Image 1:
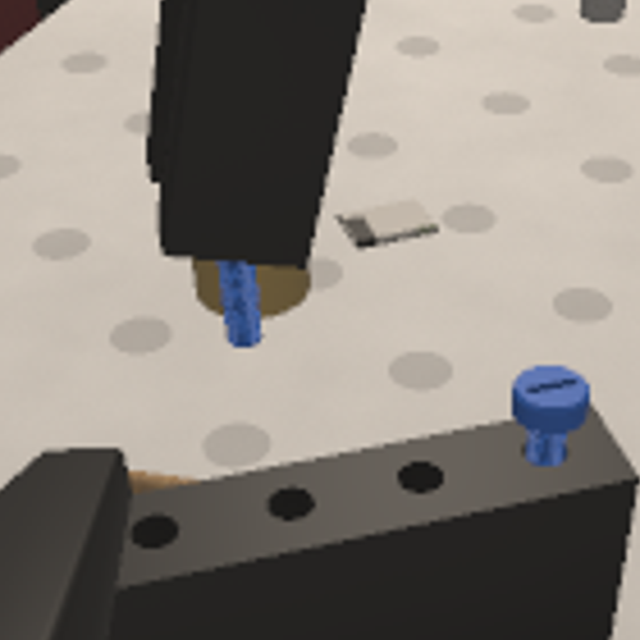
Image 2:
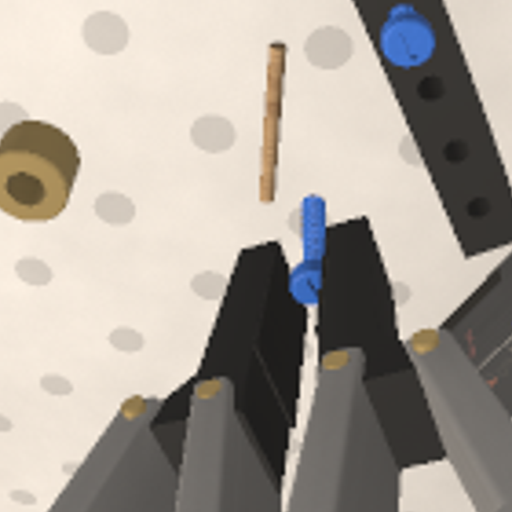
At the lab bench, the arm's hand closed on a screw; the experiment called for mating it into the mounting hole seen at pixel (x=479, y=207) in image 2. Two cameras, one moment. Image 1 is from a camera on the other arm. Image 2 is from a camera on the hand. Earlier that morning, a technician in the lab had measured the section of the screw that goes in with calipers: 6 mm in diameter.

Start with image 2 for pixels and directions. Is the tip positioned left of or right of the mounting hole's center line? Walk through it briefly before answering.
Tip at (313, 203), mounting hole at (479, 207)
Gap along the axis ≈ 2.5 mm
Pushed straight in, it lands at (313, 196)
Its miss has a component of 162.7 px left
Scale that way ≈ 3.82 px/mm
Offset = 162.7 / 3.82 = 42.6 mm
So: left
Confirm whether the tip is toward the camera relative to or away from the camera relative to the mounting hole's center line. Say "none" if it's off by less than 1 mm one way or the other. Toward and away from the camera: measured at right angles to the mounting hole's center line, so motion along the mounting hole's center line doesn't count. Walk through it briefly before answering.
Image 2: tip at (313, 203), mounting hole at (479, 207)
Image 1: tip at (244, 338), mounting hole at (154, 531)
Let g be the gap along the axis, d the offset away from image 2's camera, and s the offset to the right in image 2
s ≈ -42.6 mm
In image 2 it looks -12.3 mm out along the axis: 0.65 g + 0.75 d + 0.11 s = -12.3
In image 1 it looks 20.4 mm across the axis (right is positive): -0.98 d - 0.2 s = 20.4
Solving: g = 2.3 mm, d = -12.1 mm
So: toward
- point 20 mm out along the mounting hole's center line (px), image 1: (133, 424)
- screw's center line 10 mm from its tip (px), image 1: (239, 287)
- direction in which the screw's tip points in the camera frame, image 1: [0.00, 0.70, 0.71]
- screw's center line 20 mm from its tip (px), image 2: (314, 255)
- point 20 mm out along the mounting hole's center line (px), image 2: (493, 258)
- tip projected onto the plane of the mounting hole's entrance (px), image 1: (245, 350)
